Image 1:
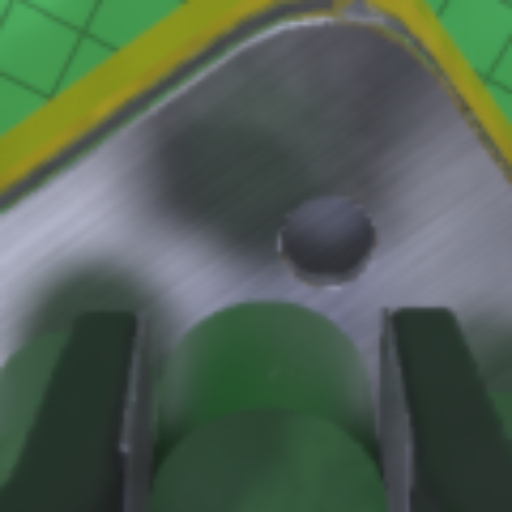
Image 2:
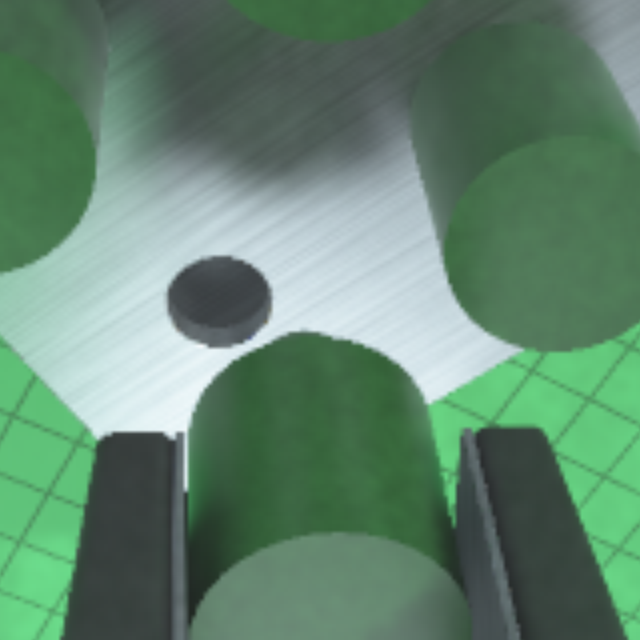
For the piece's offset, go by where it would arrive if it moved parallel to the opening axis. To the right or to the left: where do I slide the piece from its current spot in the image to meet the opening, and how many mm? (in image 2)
To the left, 6.6 mm
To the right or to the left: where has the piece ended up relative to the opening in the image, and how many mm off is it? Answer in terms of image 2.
To the right, 6.6 mm
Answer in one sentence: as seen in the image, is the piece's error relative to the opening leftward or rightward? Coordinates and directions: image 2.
Its error is rightward.
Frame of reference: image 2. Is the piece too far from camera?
No
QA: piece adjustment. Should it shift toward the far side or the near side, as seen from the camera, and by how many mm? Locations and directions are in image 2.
Far side, 4.1 mm
